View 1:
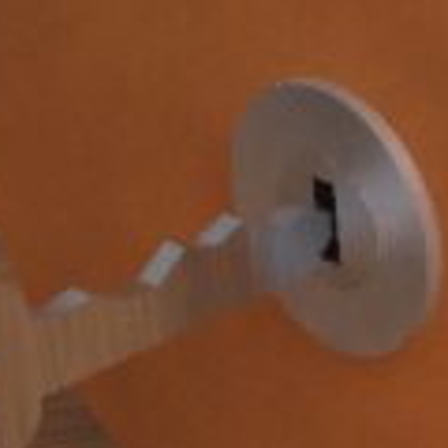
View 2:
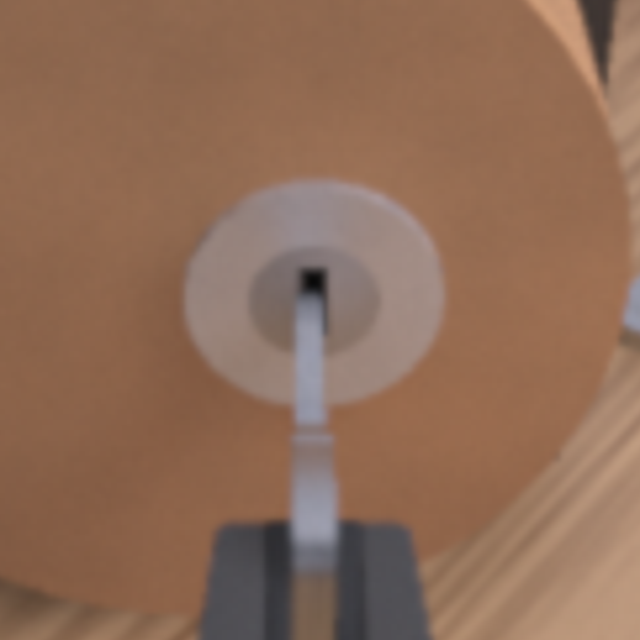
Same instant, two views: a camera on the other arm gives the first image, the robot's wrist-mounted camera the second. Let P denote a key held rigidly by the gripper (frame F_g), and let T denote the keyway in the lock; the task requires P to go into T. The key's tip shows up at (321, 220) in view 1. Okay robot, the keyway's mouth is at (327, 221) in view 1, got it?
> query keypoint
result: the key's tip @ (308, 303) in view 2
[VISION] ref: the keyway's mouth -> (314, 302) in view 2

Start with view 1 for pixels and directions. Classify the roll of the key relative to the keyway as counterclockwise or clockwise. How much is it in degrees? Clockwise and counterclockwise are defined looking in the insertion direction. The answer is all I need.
0°

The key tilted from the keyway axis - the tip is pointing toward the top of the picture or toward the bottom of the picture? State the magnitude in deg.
0°

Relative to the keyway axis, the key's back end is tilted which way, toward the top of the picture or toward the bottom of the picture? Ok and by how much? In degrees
0°

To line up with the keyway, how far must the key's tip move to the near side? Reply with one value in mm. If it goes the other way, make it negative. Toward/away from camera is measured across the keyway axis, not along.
0.5
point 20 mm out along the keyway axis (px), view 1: (145, 300)
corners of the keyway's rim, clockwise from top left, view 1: (312, 175), (334, 184), (341, 266), (319, 257)
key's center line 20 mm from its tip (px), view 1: (139, 300)
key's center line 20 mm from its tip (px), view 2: (310, 415)
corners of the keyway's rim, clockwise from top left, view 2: (299, 268), (329, 268), (327, 336), (299, 336)
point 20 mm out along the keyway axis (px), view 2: (317, 413)
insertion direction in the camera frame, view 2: [0.00, -0.66, 0.75]
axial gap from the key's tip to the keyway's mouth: 0.2 mm
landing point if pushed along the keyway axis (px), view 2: (308, 303)
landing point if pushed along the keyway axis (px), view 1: (322, 219)
